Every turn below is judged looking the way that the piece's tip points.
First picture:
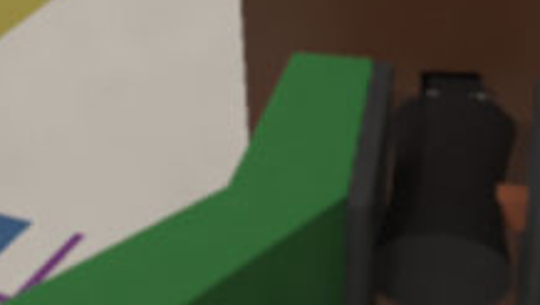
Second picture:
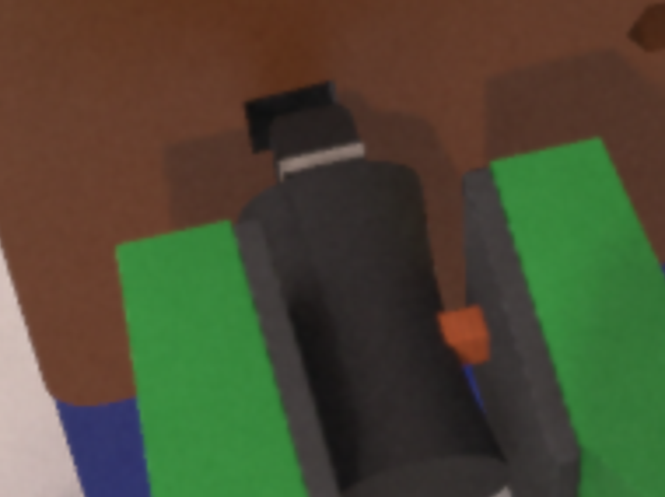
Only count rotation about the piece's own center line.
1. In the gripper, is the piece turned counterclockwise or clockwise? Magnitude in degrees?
0°

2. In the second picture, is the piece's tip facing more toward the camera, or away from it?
away
